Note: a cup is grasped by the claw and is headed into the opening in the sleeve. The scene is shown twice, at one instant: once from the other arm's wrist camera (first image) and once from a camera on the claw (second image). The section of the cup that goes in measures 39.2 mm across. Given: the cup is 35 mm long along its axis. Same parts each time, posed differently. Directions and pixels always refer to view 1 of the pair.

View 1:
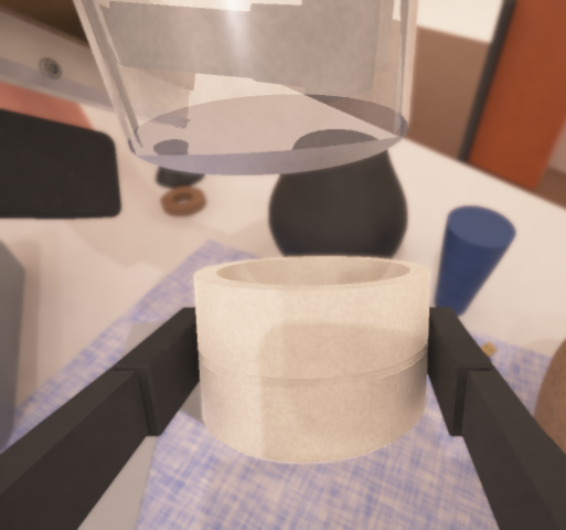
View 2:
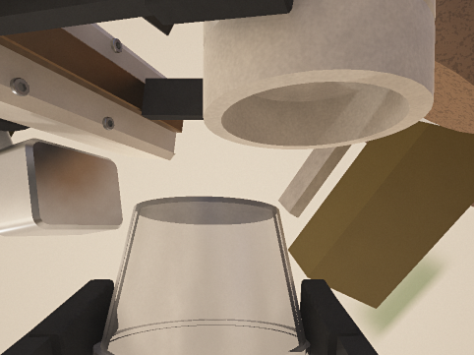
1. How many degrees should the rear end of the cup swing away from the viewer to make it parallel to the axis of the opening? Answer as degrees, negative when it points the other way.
-4
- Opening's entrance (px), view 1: (315, 267)

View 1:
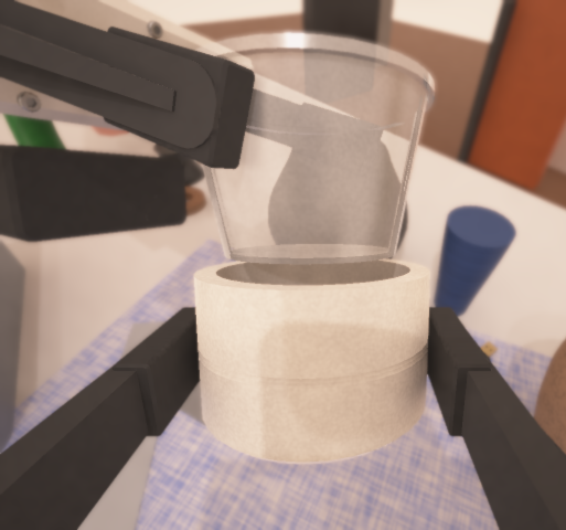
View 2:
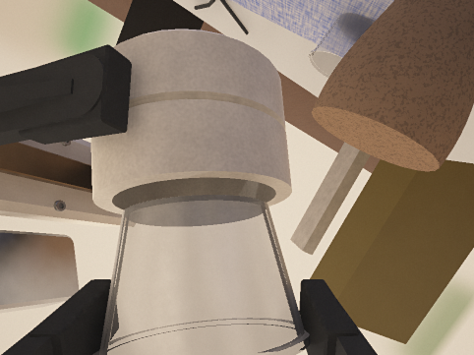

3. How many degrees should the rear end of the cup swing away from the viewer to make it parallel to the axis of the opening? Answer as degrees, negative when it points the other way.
0
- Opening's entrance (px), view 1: (315, 267)

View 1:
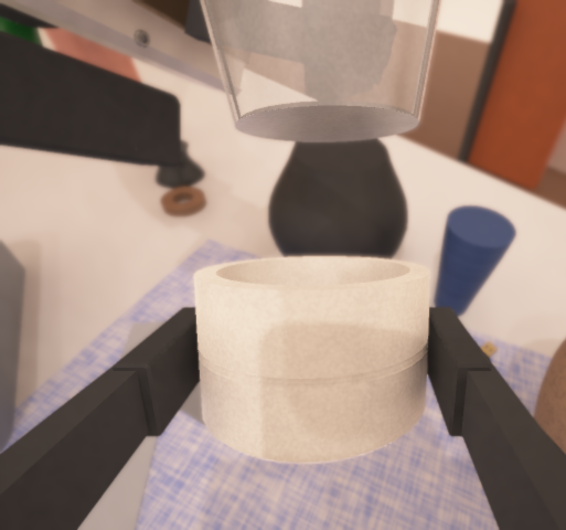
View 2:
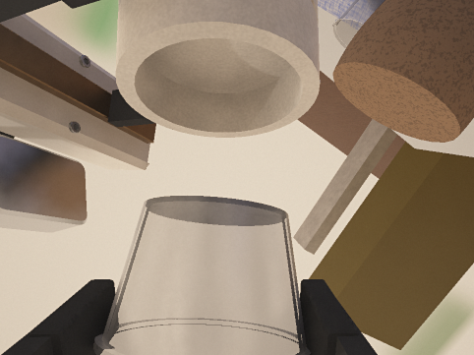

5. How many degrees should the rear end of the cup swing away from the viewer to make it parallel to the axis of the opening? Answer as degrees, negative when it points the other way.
3
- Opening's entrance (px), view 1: (315, 267)
